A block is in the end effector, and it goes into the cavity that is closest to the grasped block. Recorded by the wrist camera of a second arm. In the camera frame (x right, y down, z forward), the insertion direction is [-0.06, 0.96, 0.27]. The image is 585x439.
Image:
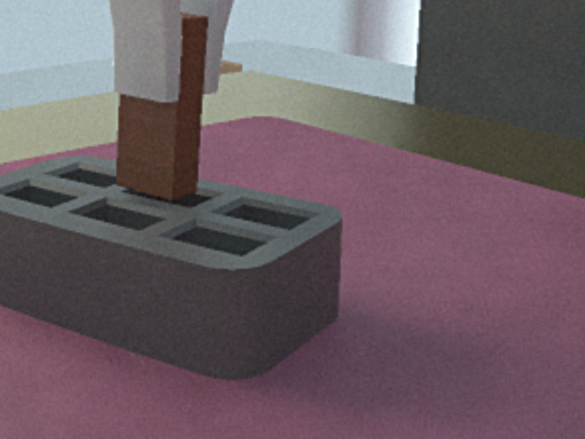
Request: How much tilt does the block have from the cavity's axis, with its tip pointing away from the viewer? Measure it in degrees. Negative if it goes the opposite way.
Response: 0
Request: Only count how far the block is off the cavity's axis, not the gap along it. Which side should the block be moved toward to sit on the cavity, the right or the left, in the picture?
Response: right
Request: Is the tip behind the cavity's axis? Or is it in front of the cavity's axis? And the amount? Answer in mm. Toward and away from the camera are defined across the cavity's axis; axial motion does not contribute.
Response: 3.0 mm in front
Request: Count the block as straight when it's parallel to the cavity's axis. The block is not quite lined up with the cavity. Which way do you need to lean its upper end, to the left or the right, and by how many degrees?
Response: To the left, 3°
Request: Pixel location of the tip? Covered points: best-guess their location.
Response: (156, 189)
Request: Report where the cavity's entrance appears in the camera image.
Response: (172, 192)
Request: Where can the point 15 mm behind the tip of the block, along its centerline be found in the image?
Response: (158, 140)
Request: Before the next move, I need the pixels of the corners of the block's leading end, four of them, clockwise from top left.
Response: (115, 185), (141, 177), (197, 192), (171, 201)
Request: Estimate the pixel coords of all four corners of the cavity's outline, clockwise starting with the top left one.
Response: (127, 191), (156, 180), (217, 193), (189, 205)
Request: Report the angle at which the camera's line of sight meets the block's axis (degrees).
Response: 73
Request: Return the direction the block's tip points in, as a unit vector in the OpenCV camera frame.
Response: [-0.11, 0.96, 0.25]
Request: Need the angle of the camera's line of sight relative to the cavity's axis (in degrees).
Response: 73
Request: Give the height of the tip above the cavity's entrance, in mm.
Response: 2.0
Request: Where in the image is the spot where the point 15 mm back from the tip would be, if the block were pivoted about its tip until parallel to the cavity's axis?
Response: (155, 140)
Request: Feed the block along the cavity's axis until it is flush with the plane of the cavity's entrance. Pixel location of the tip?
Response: (156, 195)
